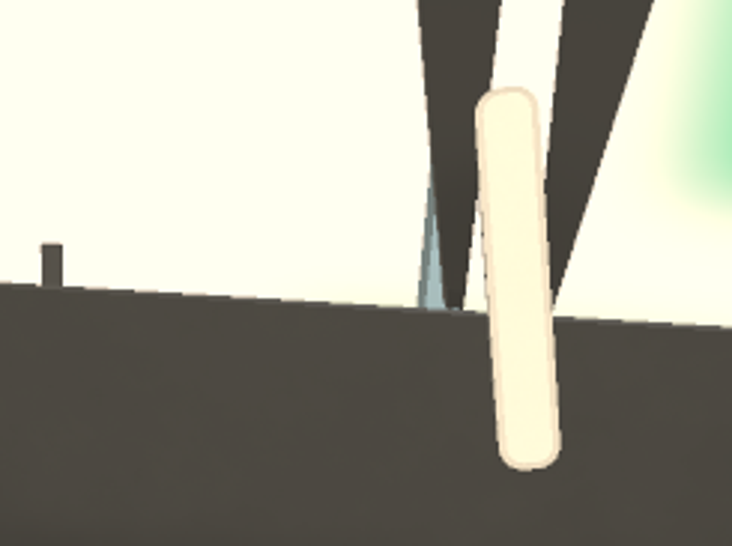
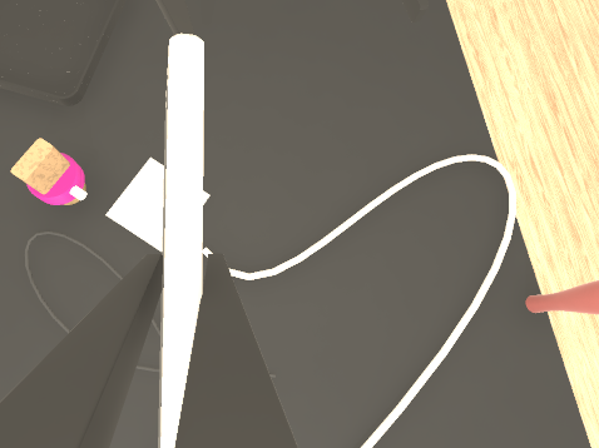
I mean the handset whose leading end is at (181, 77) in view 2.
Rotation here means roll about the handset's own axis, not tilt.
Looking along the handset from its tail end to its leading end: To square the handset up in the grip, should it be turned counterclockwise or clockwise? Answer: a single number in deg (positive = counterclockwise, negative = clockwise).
10.7
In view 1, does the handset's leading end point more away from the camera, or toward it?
Toward
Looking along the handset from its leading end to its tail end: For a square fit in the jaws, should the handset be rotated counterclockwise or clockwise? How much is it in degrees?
10.7° clockwise
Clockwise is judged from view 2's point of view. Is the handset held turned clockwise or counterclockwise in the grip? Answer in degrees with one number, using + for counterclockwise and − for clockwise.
-10.7
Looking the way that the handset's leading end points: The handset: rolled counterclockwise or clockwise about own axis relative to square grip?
Clockwise
